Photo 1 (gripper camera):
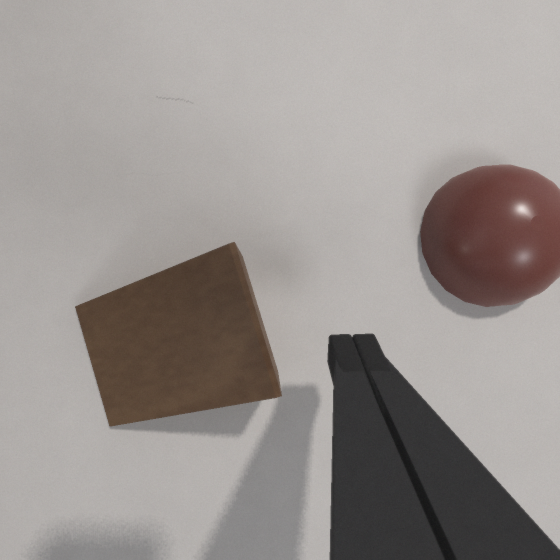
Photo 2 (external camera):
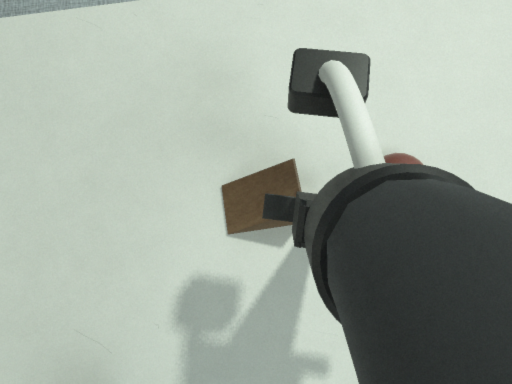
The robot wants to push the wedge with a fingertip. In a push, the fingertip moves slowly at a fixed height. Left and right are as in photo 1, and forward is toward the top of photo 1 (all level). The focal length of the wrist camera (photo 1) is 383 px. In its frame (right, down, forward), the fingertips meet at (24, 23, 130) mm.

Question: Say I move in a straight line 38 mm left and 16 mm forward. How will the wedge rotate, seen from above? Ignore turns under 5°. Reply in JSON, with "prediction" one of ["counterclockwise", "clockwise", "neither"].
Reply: {"prediction": "counterclockwise"}

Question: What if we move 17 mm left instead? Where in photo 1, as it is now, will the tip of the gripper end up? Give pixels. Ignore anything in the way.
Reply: (299, 348)

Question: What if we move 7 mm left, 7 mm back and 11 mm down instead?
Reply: (324, 364)
